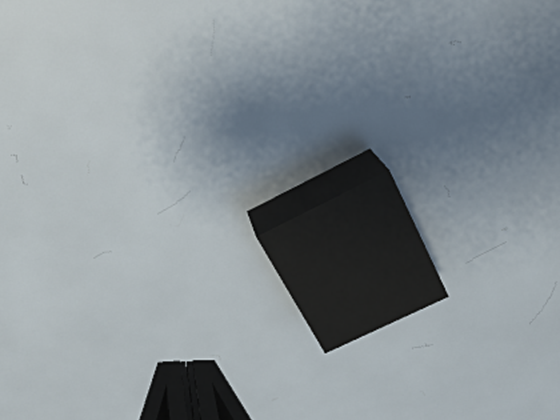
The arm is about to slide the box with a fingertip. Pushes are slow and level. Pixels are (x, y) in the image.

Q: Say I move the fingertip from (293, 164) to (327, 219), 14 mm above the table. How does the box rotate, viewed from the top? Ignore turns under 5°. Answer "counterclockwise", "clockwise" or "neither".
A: neither
